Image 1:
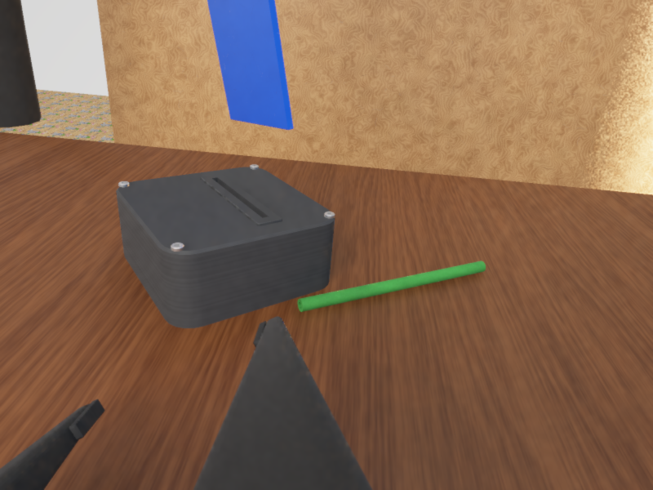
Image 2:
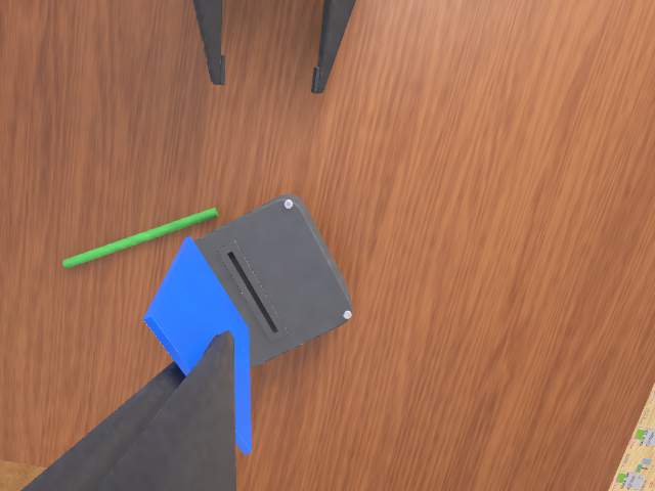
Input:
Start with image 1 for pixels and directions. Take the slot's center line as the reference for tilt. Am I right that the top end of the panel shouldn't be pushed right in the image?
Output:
No

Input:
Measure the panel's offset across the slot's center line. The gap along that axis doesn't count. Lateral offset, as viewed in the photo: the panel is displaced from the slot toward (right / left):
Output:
Right

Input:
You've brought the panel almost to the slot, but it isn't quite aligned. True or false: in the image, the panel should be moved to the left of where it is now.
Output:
True

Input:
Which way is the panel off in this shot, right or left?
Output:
It's off to the right.

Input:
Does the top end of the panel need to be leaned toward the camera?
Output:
Yes

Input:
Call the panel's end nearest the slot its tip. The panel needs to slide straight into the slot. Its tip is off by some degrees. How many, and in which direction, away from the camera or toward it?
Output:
5 degrees, toward the camera.

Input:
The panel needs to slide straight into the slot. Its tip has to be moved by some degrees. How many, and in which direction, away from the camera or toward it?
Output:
5 degrees, away from the camera.

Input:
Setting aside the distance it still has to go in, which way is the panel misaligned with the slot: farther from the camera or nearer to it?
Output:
Nearer

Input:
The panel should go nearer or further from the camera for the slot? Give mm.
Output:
Further, 18.6 mm.

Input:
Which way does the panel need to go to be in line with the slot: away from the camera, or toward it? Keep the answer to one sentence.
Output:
It needs to go away from the camera.
